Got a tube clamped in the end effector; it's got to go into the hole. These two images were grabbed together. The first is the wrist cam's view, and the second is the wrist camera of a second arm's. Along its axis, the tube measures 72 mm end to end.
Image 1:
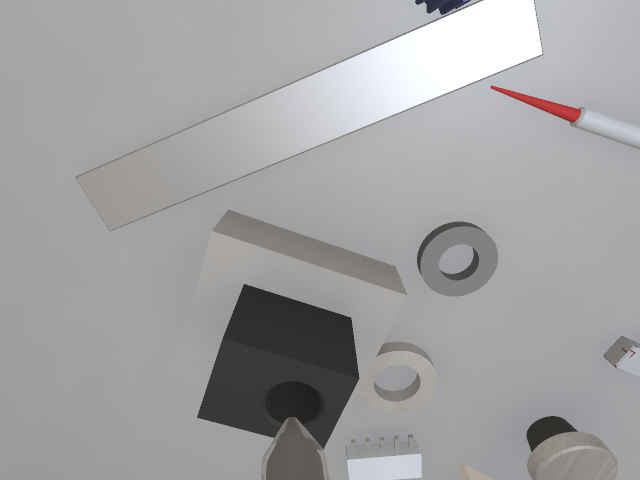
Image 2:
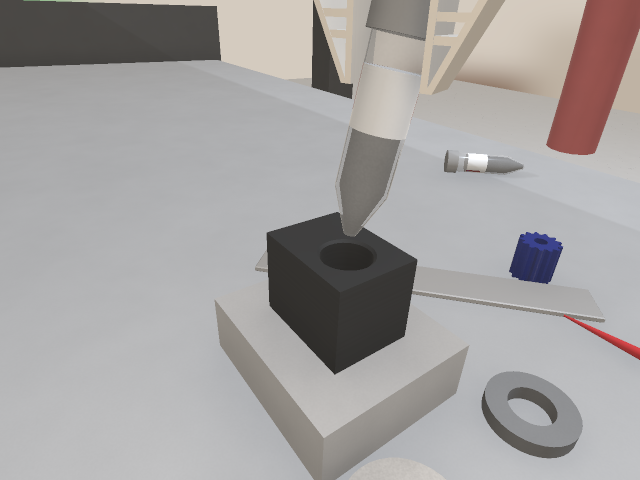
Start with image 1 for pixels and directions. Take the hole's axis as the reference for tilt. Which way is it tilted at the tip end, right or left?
left

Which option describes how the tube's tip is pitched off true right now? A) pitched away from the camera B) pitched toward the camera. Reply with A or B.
A

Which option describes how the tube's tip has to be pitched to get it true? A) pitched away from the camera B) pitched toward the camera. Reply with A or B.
B

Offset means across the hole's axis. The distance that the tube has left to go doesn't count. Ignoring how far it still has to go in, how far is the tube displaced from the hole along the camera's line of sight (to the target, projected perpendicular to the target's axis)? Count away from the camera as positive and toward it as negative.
-1 mm

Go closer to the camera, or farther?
Farther.
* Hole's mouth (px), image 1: (293, 406)
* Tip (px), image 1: (291, 423)
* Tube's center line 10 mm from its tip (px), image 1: (293, 447)
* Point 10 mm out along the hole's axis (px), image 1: (290, 431)
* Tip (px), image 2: (349, 233)
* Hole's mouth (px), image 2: (346, 253)
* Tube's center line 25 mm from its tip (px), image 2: (368, 164)
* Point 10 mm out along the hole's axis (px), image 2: (348, 228)
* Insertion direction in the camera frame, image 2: [-0.03, 0.87, 0.49]
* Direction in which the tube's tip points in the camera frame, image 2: [-0.20, 0.87, 0.44]
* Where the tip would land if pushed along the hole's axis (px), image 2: (348, 252)
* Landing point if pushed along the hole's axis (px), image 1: (293, 404)

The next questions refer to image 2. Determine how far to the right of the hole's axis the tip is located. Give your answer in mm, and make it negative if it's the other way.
1
